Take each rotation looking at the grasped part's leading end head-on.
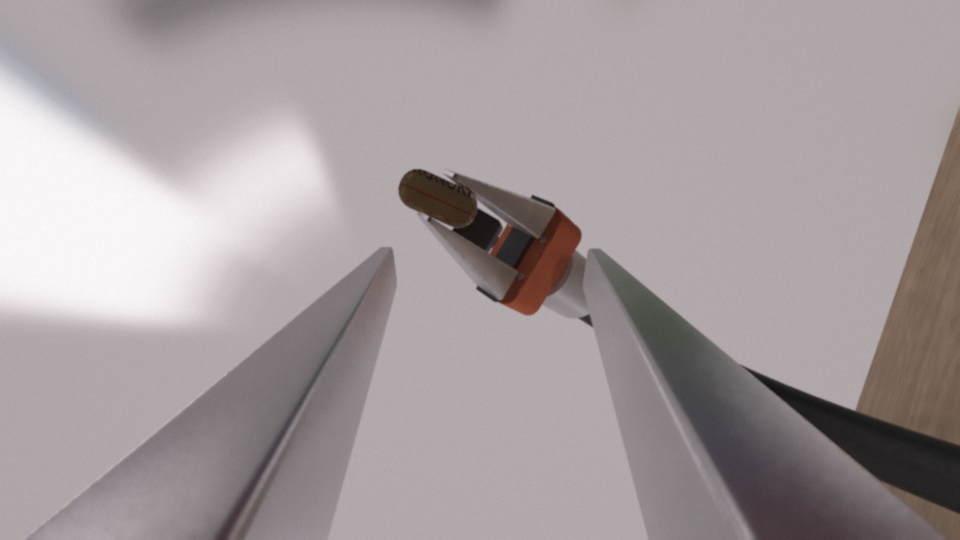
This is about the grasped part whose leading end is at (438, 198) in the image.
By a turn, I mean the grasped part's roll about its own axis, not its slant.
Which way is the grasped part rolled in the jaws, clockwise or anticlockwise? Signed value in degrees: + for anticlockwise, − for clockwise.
7
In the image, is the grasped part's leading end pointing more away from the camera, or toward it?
toward
